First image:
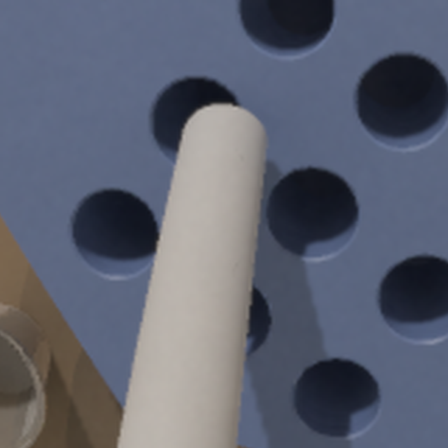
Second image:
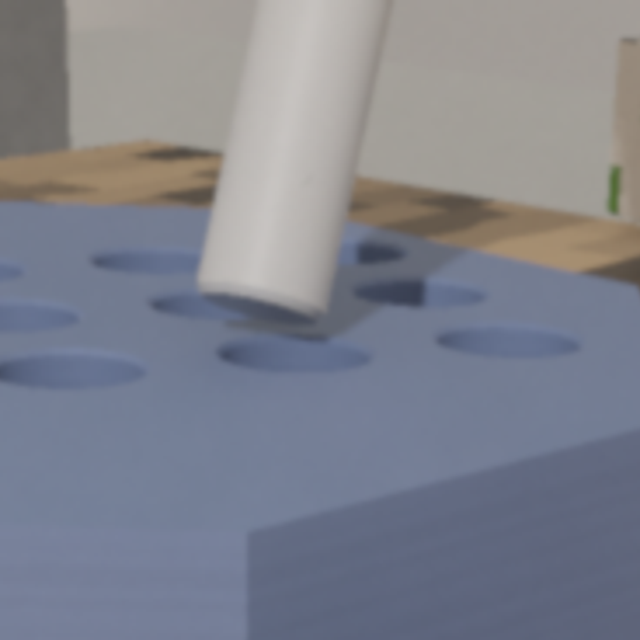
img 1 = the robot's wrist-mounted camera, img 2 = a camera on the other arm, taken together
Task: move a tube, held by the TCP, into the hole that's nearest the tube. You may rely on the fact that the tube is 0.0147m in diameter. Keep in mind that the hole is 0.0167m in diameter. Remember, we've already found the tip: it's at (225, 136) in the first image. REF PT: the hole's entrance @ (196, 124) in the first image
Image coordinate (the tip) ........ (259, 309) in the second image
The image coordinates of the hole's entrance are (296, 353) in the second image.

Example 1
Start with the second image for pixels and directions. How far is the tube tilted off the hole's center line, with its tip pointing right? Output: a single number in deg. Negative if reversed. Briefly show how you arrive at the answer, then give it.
Tip at (259, 309)
30 mm back along its center line: (316, 45)
If it were straight, that would be at (260, 28)
The difference has a component of 56.3 px right
At about 9.17 px/mm, that's 56.3 / 9.17 = 6.1 mm
Its rear end leans asin(6.1 / 30) = 12° that way, so its tip points left
Answer: -12
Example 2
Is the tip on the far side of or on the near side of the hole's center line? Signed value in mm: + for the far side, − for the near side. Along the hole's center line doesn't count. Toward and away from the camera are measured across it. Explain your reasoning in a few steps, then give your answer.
The second image: tip at (259, 309), hole at (296, 353)
The first image: tip at (225, 136), hole at (196, 124)
Let g be the gap along the axis, d the offset away from the second image's camera, and s the offset to the right in the second image
s ≈ -4.2 mm
In the second image it looks 4.7 mm out along the axis: 0.97 g + 0.23 d = 4.7
In the first image it looks 5.0 mm across the axis (down is positive): 0.98 d - 0.22 s = 5.0
Solving: g = 3.9 mm, d = 4.2 mm
Answer: 4.2
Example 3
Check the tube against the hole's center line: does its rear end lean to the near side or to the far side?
far side
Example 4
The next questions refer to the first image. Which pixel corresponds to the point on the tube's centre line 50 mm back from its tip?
(191, 351)
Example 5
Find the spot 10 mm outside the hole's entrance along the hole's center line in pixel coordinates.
(186, 135)
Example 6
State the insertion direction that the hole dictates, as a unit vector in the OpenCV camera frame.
[-0.02, -0.21, 0.98]
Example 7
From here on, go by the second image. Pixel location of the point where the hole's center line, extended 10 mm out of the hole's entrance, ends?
(297, 262)
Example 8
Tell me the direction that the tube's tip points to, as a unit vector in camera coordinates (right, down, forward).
[-0.22, 0.98, 0.03]
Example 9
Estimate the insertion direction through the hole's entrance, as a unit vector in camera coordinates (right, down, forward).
[-0.04, 0.91, 0.42]
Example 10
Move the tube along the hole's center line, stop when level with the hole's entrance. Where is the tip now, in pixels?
(258, 343)
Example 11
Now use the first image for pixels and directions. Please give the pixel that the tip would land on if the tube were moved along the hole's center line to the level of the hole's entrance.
(228, 132)
